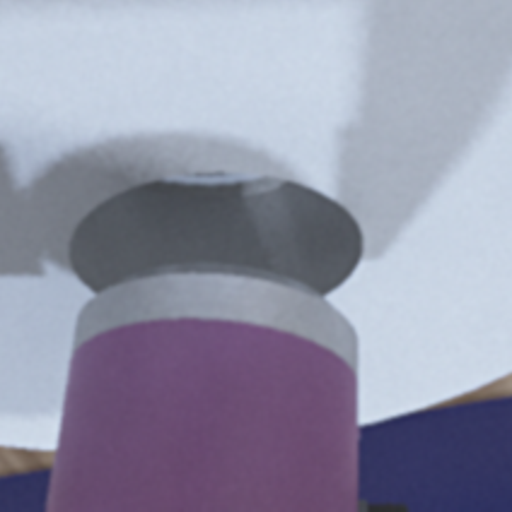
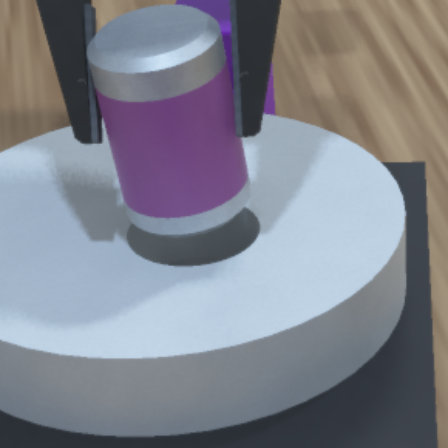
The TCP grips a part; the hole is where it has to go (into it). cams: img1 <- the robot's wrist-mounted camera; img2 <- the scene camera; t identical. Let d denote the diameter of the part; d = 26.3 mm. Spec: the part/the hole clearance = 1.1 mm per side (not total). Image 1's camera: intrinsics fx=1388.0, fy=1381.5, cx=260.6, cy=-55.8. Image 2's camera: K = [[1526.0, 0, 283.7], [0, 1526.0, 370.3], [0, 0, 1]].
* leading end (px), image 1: [218, 318]
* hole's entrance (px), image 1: [216, 253]
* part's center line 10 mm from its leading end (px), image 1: [210, 423]
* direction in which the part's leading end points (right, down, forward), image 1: [0.06, -0.77, 0.64]
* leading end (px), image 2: [190, 207]
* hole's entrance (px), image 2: [193, 230]
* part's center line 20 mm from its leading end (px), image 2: [172, 123]
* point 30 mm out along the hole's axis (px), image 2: [180, 101]
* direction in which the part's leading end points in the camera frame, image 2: [0.15, 0.78, 0.61]
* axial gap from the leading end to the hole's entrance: 6 mm
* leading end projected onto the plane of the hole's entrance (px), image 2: [193, 233]
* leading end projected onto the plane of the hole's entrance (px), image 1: [217, 259]
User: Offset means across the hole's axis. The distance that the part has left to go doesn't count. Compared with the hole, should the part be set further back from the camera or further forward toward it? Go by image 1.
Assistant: Further forward
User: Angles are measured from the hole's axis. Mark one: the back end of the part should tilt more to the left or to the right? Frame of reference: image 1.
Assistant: right
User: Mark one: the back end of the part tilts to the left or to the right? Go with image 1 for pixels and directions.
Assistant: left
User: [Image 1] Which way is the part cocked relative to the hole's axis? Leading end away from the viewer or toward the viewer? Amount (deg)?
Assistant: 3 deg toward
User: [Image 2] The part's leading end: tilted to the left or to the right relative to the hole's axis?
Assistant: right
